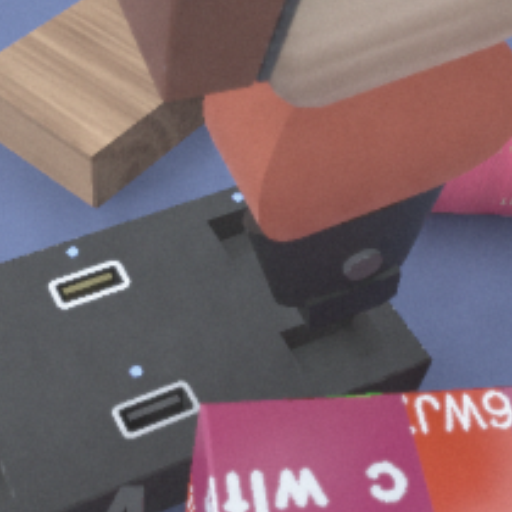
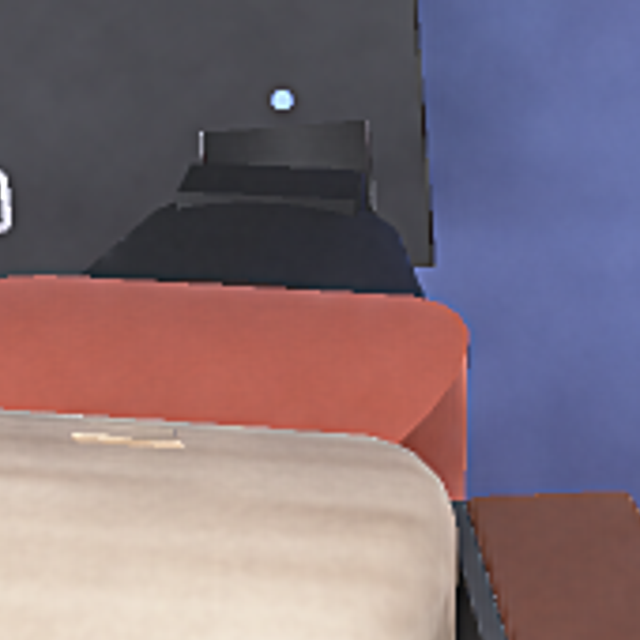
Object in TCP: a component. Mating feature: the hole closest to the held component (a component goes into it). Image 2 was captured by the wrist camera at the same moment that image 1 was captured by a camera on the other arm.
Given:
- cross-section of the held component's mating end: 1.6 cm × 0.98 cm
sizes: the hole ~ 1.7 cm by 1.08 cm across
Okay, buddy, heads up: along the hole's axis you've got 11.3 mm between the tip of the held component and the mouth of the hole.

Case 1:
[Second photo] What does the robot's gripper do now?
Tilt the component's back end 9° right, pivoting on its tip. Turn it 4° counterclockwise, as seen from its back end. Shift the component 1.1 mm right and 1.0 mm farther from the camera. Then push it straight in.
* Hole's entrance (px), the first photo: [334, 339]
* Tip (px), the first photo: [338, 300]
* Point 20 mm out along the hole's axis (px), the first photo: [356, 270]
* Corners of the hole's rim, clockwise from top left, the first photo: [279, 332], [358, 302], [390, 346], [309, 379]
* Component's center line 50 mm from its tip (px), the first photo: [363, 96]
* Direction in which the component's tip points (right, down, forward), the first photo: [0.09, 0.50, 0.86]
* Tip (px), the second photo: [280, 204]
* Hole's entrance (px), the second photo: [288, 177]
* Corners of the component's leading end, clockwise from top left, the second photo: [215, 163], [346, 169], [346, 245], [216, 238]
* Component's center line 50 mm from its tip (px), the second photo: [194, 462]
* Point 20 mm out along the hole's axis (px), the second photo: [297, 243]
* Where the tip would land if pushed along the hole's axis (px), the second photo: [276, 169]
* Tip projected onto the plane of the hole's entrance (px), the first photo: [326, 337]
